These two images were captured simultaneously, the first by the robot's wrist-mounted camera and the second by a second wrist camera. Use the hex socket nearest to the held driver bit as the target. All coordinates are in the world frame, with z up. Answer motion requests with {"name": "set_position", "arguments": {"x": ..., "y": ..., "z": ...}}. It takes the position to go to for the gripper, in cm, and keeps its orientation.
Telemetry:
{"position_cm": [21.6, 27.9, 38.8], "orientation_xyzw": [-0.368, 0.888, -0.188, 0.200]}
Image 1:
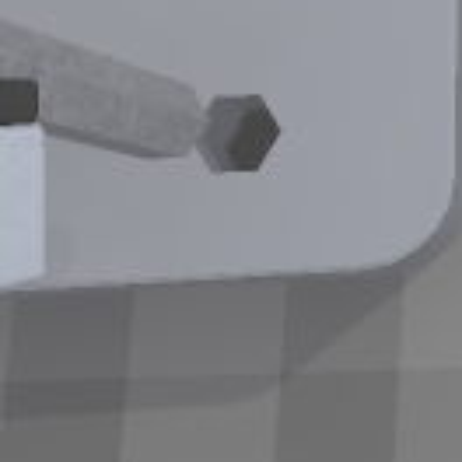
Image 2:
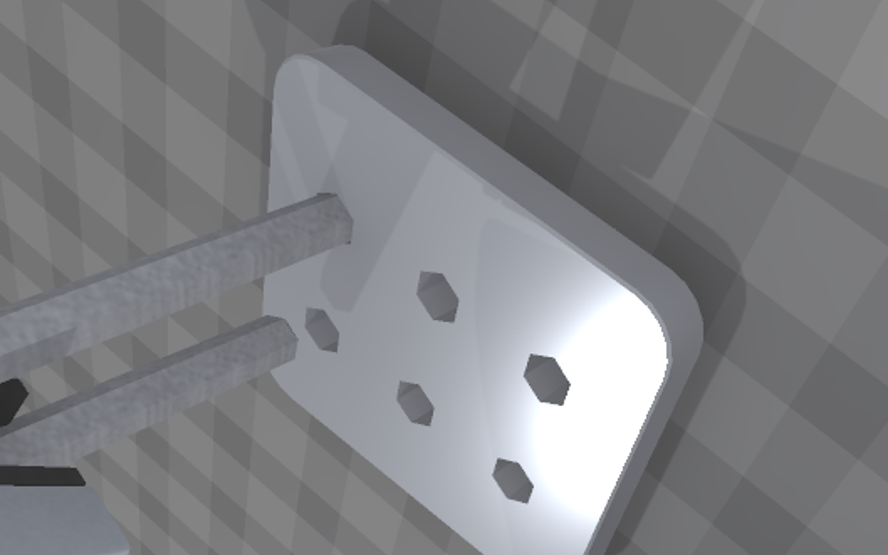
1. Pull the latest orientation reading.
[-0.368, 0.888, -0.188, 0.200]
